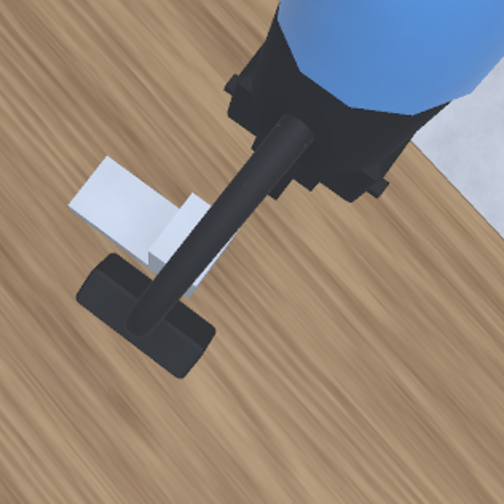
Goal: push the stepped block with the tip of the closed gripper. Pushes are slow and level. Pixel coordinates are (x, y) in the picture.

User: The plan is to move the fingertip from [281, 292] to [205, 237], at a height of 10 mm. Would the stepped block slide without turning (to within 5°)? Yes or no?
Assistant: No
